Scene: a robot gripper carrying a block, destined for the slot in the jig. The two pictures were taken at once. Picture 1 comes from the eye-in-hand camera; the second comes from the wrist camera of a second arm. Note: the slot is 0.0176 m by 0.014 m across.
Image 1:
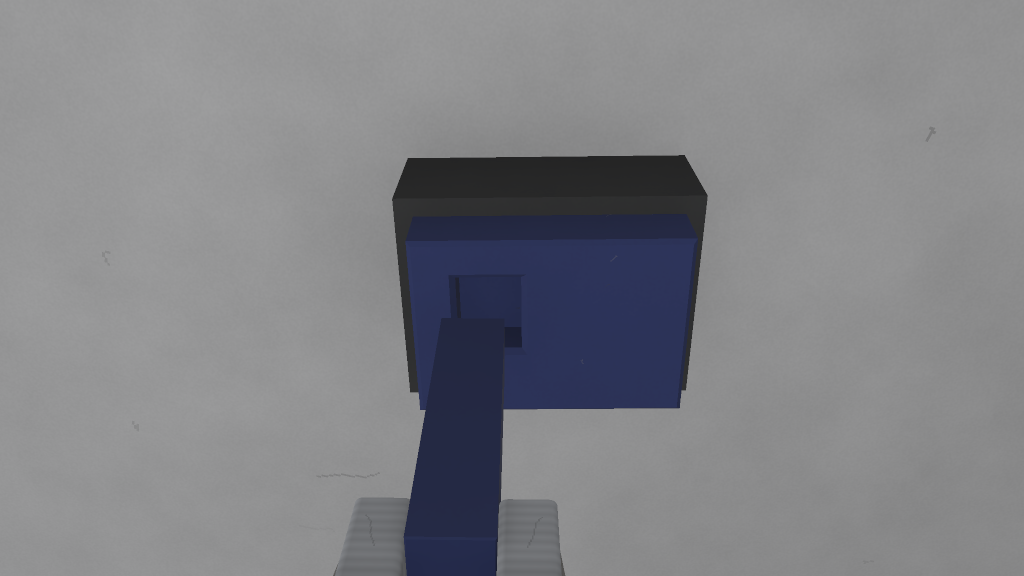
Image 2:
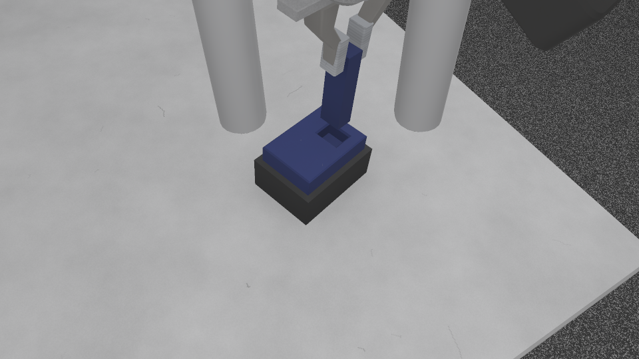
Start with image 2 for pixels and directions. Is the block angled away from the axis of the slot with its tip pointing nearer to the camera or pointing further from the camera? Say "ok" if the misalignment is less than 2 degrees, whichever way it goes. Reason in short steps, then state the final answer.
If it were straight, the block would be seen about 46° from end-on
It's seen about 46° from end-on
Its tail end leans 46 - 46 = 0°
So: ok
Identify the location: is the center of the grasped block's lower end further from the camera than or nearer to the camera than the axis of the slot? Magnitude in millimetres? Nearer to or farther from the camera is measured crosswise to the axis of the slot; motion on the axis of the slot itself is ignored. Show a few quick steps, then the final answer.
Image 2: tip at (335, 119), slot at (333, 134)
Image 1: tip at (473, 351), slot at (489, 316)
Let g be the gap along the axis, d the offset away from image 2's camera, and s the offset to the right in image 2
s ≈ -0.1 mm
In image 2 it looks 10.2 mm out along the axis: 0.7 g + 0.72 d = 10.2
In image 1 it looks -2.6 mm across the axis (right is positive): -0.77 d - 0.64 s = -2.6
Solving: g = 11.0 mm, d = 3.5 mm
So: 3.5 mm further
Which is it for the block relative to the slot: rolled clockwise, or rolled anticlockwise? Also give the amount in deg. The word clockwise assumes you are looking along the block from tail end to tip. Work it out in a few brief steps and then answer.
Across its tip, its midline runs from (326, 113) to (343, 125)
Matched to the slot, that would run from (326, 113) to (344, 125)
So it's rolled about 1° clockwise
So: 1 degree clockwise
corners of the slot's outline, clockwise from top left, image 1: (454, 280), (521, 279), (521, 350), (458, 350)
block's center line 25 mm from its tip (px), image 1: (466, 428)
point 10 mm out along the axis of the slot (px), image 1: (487, 340)
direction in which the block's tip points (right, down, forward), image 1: [0.01, -0.48, 0.88]
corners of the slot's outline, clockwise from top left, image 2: (317, 132), (330, 122), (349, 135), (336, 146)
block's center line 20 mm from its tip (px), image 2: (338, 97)
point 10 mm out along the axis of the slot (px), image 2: (334, 124)
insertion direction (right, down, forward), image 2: [-0.08, 0.61, 0.79]
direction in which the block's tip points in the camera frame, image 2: [-0.08, 0.61, 0.79]
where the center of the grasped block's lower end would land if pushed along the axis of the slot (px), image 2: (333, 130)
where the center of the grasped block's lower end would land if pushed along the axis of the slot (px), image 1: (476, 324)
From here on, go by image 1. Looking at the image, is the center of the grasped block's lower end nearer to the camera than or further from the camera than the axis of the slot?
further
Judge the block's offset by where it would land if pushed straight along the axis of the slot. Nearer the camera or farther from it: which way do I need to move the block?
Nearer the camera.
